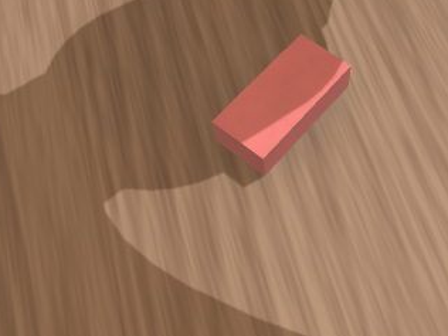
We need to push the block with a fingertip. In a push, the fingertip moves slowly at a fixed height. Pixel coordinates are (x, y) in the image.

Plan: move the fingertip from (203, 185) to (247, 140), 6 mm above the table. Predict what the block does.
It slides along with almost no turn.
